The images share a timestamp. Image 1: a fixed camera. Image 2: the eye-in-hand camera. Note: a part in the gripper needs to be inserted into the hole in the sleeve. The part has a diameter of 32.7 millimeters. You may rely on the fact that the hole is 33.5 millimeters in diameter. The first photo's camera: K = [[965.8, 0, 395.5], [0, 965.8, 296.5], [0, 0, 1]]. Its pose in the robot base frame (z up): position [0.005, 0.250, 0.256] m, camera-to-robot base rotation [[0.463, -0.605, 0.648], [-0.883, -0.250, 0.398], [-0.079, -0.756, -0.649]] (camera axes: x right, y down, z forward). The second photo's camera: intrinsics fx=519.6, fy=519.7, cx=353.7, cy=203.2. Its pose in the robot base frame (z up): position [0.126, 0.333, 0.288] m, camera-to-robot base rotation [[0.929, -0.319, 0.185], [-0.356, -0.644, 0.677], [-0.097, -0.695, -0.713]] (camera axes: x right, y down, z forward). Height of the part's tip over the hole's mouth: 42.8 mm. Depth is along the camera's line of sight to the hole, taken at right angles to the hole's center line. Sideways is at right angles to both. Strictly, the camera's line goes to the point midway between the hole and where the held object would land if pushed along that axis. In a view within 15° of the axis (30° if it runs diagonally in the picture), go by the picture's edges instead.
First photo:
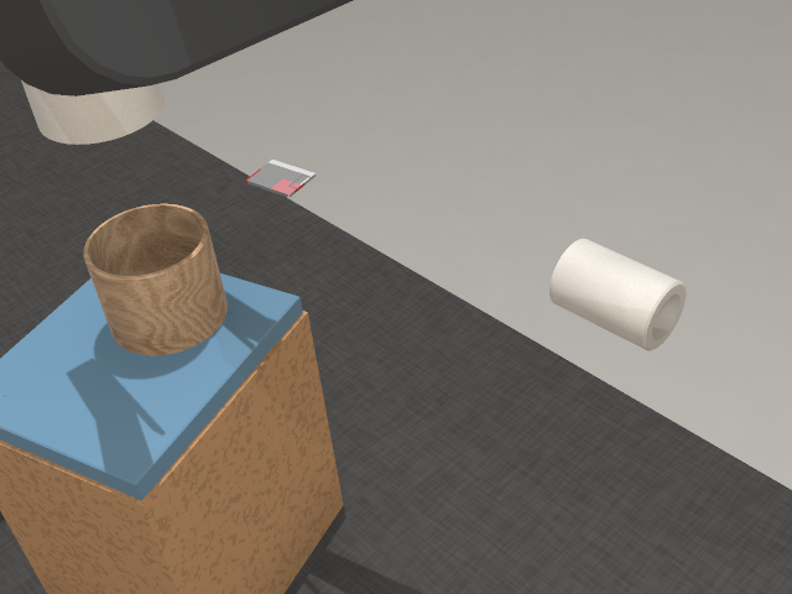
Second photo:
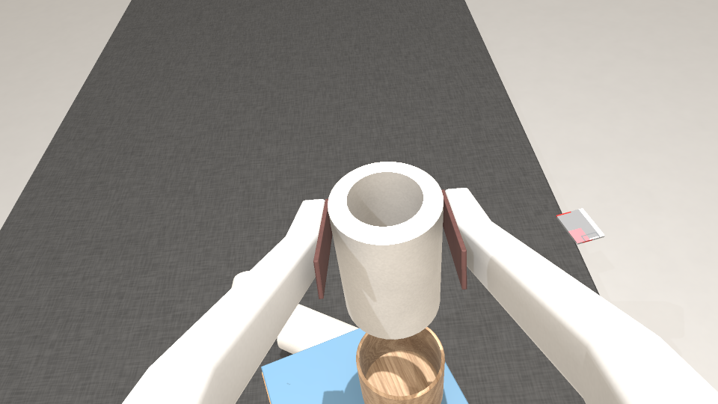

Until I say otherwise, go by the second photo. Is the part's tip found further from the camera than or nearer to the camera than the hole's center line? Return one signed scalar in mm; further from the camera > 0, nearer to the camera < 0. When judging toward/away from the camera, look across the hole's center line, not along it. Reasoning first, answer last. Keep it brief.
The second photo: tip at (392, 297), hole at (399, 356)
The first photo: tip at (101, 110), hole at (145, 239)
Let g be the gap along the axis, d the offset away from the second photo's camera, and s the offset to the right in the second photo
s ≈ -1.2 mm
In the second photo it looks 19.8 mm out along the axis: 0.47 g + 0.88 d = 19.8
In the first photo it looks 35.0 mm out along the axis: 0.83 g + 0.53 d + 0.2 s = 35.0
Solving: g = 42.6 mm, d = -0.3 mm
=> -0.3
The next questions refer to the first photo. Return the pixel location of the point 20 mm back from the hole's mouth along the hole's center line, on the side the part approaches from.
(128, 181)
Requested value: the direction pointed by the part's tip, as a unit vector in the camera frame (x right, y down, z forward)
[0.08, 0.76, 0.65]
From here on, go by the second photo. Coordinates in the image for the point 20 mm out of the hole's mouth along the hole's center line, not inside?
(398, 330)
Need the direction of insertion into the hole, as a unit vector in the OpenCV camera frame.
[0.10, 0.69, 0.71]
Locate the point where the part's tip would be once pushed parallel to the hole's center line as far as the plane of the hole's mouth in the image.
(397, 356)
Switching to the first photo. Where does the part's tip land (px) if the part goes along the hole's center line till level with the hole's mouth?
(142, 241)
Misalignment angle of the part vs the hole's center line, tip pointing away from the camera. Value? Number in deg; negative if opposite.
0
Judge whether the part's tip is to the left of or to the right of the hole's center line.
left
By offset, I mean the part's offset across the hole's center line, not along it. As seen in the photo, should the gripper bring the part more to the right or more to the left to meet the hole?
It should bring it more to the right.
